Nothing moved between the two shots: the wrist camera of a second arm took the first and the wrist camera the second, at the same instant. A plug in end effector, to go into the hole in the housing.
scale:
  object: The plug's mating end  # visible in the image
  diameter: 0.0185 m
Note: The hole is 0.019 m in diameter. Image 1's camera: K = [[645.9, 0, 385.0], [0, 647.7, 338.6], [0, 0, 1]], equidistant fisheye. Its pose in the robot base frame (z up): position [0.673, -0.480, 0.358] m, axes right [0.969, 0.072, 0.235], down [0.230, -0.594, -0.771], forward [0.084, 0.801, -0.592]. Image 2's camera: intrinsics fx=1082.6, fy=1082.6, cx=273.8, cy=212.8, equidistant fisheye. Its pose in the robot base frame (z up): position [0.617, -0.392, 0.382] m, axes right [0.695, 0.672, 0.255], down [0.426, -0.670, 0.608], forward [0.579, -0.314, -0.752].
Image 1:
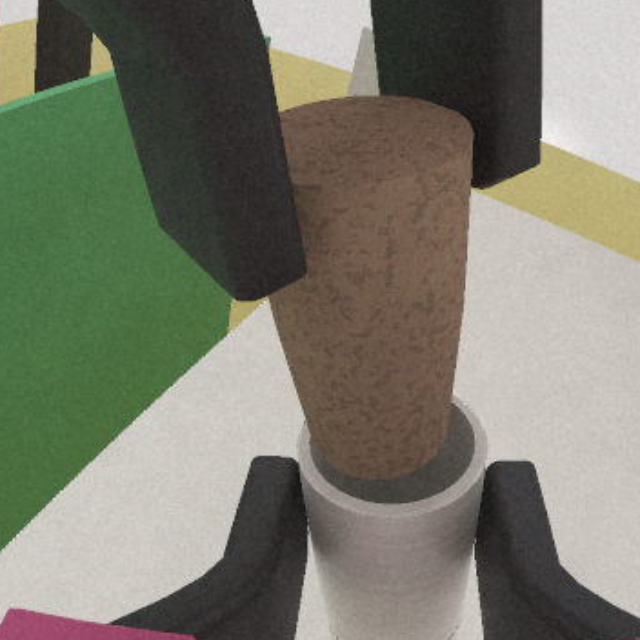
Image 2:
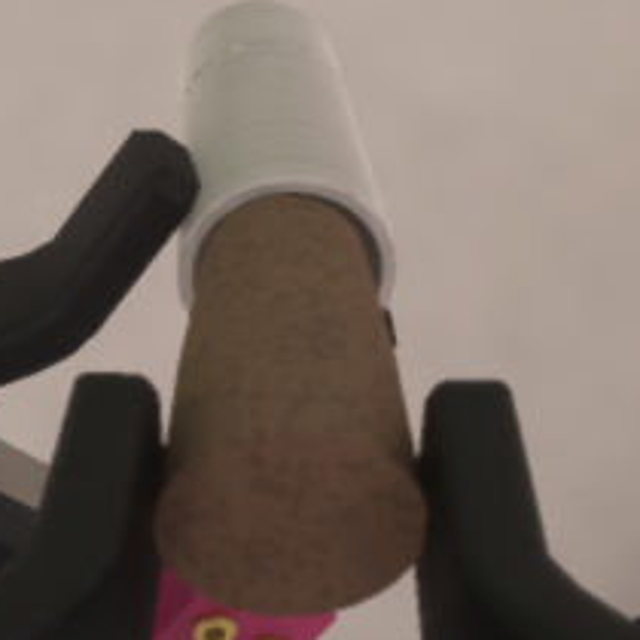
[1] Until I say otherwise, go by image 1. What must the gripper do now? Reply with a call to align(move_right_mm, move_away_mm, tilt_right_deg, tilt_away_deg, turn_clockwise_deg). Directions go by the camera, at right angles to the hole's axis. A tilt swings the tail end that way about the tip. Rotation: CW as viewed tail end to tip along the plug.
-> align(1.5, -1.3, 2, 3, 0)
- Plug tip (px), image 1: (379, 425)
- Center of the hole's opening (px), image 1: (392, 439)
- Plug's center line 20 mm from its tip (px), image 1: (366, 280)
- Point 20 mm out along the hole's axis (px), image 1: (390, 290)
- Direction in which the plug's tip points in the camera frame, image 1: [0.05, 0.77, 0.64]
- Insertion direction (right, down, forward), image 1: [0.01, 0.80, 0.60]
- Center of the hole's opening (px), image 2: (287, 277)
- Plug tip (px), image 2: (284, 266)
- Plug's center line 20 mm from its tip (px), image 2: (287, 399)
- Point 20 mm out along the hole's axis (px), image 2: (306, 406)
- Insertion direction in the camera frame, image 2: [-0.07, -0.49, 0.87]
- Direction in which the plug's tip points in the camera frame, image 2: [0.00, -0.50, 0.86]
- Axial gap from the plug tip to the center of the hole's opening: 1.0 mm
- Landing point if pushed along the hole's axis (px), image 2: (284, 260)
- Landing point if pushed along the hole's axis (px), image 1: (379, 431)

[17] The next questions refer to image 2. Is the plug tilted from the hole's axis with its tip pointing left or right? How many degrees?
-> 4 degrees right
